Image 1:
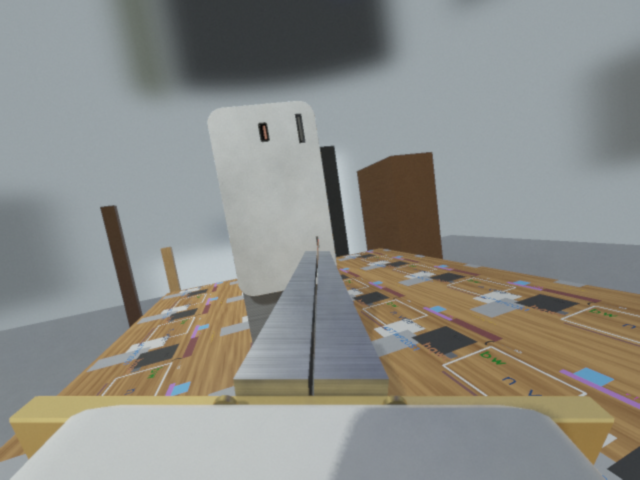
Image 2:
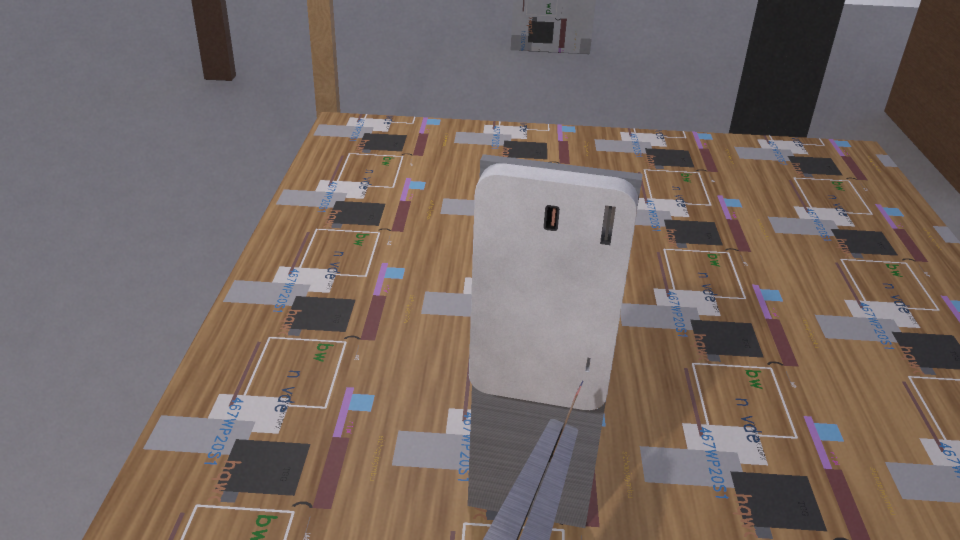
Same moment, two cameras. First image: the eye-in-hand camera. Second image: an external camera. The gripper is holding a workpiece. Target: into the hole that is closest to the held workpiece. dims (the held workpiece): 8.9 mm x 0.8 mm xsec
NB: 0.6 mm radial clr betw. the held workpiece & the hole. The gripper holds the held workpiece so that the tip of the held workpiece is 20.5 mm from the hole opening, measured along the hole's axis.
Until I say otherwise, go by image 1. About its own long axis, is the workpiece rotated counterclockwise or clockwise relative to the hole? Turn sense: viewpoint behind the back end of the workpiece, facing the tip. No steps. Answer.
clockwise

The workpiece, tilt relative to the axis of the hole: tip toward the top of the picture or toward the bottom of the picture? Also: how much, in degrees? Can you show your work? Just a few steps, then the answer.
Tip at (318, 243)
50 mm back along its center line: (317, 270)
If it were straight, that would be at (330, 251)
The difference has a component of 18.5 px toward the bottom of the picture
At about 1.73 px/mm, that's 18.5 / 1.73 = 10.7 mm
Its back end leans asin(10.7 / 50) = 12° that way, so its tip points toward the top of the picture
Final answer: up, 12 degrees

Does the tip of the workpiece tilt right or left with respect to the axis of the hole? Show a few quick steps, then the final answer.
Tip at (318, 243)
50 mm back along its center line: (317, 270)
If it were straight, that would be at (330, 251)
The difference has a component of 12.9 px left
At about 1.73 px/mm, that's 12.9 / 1.73 = 7.5 mm
Its back end leans asin(7.5 / 50) = 9° that way, so its tip points right
Final answer: right

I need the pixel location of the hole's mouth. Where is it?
(317, 242)

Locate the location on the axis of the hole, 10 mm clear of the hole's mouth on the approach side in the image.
(319, 243)

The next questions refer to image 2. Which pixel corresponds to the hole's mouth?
(588, 364)

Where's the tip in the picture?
(580, 385)

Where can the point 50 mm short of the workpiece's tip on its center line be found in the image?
(551, 457)

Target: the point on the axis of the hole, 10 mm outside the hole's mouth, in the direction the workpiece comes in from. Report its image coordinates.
(586, 376)

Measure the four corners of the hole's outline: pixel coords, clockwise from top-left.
(587, 357), (590, 358), (588, 371), (585, 371)

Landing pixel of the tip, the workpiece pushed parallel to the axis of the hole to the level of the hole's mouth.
(584, 361)

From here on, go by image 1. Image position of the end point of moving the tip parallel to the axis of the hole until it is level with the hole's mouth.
(314, 240)

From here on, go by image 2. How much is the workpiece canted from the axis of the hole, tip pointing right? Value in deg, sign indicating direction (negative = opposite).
10

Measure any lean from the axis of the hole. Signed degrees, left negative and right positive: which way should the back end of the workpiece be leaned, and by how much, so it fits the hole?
+10°
